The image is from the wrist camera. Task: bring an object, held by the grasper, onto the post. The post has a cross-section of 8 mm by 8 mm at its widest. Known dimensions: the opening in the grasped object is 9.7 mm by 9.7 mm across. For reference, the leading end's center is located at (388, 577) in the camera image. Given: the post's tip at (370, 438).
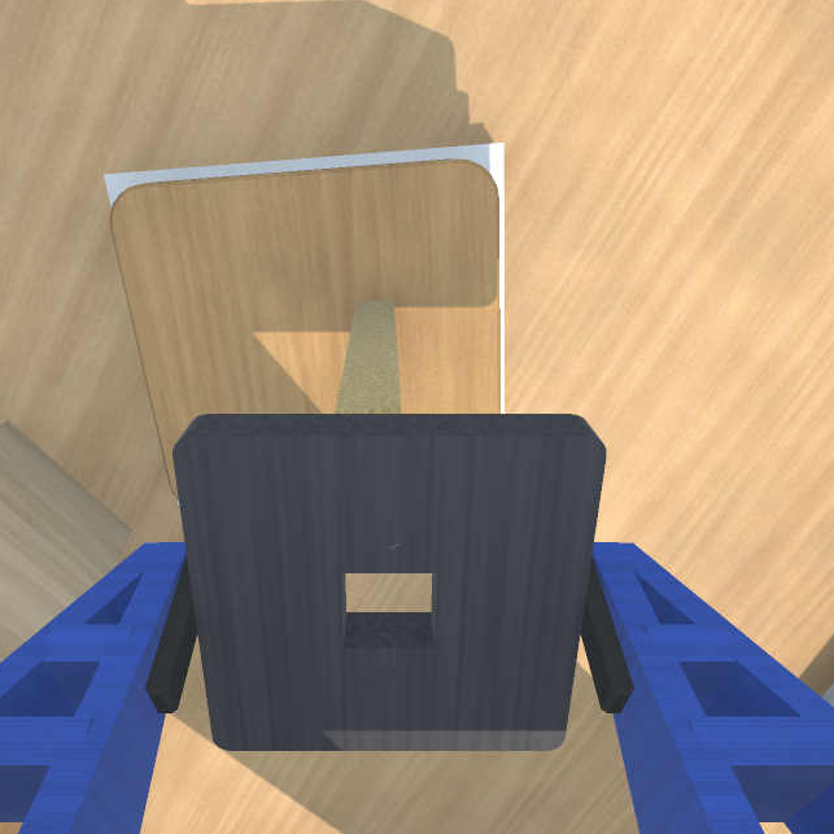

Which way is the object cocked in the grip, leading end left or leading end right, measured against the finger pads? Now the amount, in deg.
0.0°
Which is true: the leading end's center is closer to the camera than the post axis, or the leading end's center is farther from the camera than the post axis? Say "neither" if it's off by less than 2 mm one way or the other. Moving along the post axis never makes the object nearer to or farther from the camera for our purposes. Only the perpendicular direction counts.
farther
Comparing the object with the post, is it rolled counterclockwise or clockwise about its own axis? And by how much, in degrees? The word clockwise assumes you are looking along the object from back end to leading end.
clockwise, 4.2°
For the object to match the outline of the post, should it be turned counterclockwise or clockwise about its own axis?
counterclockwise
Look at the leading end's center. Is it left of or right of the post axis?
right
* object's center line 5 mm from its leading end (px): (389, 609)
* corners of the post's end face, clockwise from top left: (335, 411), (400, 407), (404, 465), (341, 469)
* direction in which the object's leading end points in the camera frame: [0.00, -0.35, 0.94]
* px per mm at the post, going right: 8.0
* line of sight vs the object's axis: 39.2°
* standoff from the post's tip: 12.3 mm
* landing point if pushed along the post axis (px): (388, 514)
